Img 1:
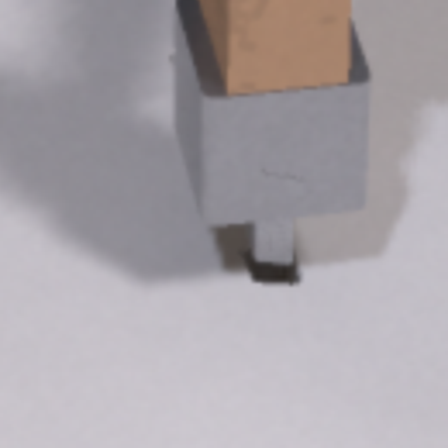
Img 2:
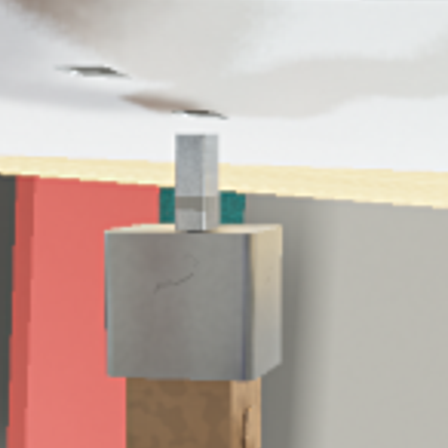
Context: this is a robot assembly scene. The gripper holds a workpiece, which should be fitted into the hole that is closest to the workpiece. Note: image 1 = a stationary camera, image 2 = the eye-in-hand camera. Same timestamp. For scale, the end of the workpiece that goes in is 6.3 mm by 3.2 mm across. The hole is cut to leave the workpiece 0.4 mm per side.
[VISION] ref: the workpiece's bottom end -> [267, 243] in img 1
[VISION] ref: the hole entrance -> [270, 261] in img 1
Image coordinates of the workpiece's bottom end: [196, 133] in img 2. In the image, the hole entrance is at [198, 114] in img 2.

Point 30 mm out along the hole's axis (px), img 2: [182, 443]
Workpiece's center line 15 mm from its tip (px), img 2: [195, 299]
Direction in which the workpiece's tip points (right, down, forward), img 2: [0.00, -0.98, -0.21]
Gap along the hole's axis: 0.17 cm
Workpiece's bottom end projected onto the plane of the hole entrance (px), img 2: [197, 114]
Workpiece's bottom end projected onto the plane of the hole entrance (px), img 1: [268, 260]
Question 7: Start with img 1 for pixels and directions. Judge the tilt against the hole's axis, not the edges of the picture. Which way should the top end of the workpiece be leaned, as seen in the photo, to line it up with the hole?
Left
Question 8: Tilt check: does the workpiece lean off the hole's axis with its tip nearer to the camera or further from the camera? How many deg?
4° further
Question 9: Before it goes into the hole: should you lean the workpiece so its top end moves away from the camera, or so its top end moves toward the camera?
away
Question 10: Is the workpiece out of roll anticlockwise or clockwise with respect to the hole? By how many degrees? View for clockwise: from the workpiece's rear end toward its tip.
1° clockwise
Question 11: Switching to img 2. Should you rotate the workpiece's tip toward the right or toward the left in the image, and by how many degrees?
Toward the right, 3°
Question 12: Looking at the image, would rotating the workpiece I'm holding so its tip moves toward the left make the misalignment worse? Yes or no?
Yes
